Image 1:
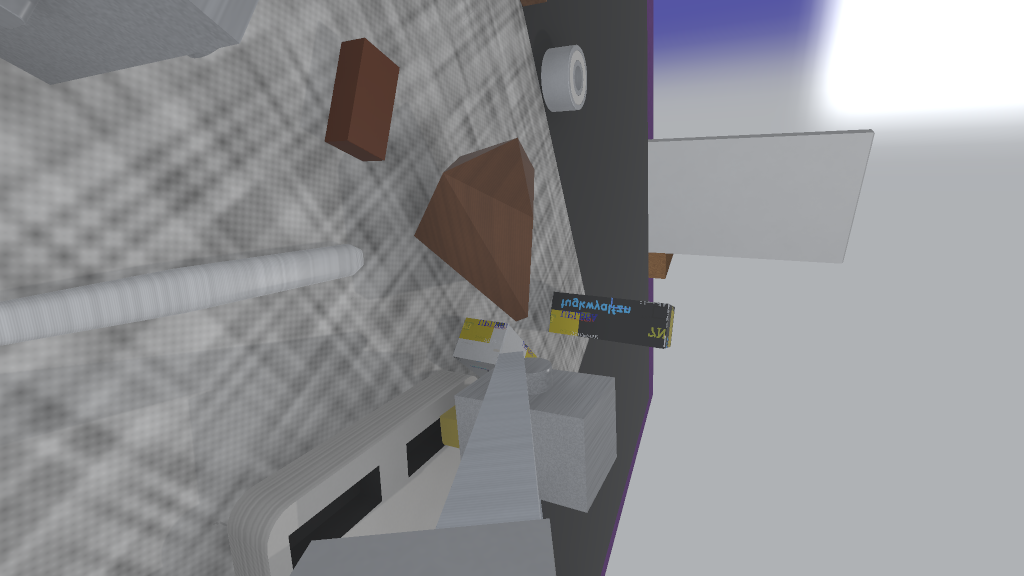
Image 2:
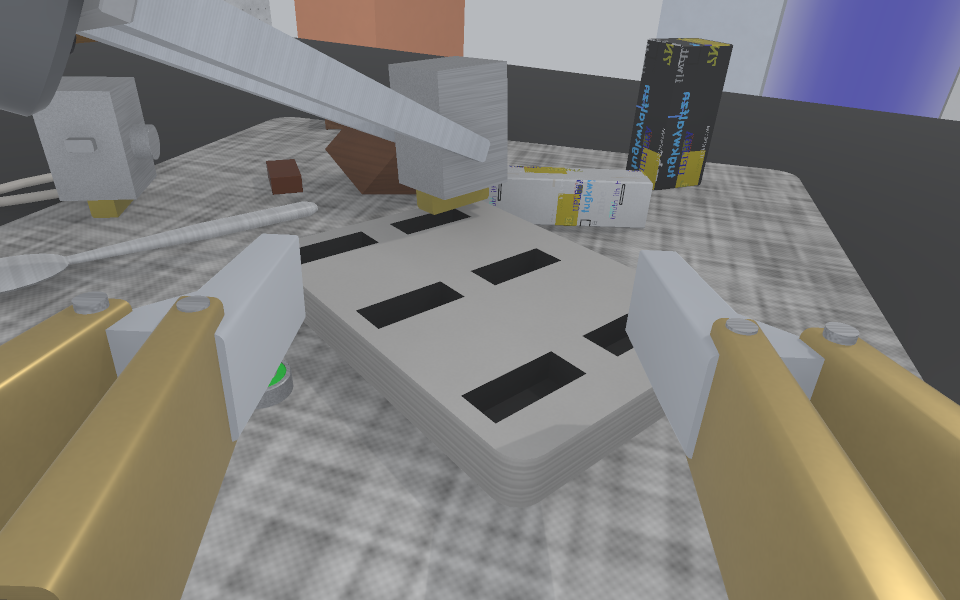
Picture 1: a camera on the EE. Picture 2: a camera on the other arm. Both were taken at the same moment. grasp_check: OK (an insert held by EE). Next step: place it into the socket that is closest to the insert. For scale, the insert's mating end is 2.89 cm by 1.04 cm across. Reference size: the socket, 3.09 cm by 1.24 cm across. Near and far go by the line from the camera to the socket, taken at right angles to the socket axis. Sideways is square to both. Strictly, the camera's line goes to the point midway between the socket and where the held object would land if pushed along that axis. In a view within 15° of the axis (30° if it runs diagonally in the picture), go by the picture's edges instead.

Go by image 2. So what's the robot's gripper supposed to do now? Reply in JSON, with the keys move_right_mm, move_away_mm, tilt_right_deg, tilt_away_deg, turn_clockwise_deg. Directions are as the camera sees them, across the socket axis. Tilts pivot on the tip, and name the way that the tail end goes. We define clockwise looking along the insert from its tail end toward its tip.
{"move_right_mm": -9.0, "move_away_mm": -11.5, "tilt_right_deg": 4, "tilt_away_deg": -2, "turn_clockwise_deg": 0}
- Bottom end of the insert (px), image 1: (463, 412)
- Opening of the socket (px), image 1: (435, 437)
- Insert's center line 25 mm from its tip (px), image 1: (522, 424)
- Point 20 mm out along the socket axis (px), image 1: (484, 451)
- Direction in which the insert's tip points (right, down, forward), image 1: [-0.88, -0.04, 0.48]
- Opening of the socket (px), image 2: (431, 220)
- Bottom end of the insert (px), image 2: (454, 203)
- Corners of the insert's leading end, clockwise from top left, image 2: (419, 208), (472, 193), (487, 198), (434, 214)
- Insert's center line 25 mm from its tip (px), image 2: (451, 141)
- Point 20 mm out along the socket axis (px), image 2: (431, 170)
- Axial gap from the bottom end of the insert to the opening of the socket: 3 mm
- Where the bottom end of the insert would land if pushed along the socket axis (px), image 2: (453, 210)
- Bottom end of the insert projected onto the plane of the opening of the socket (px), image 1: (457, 410)
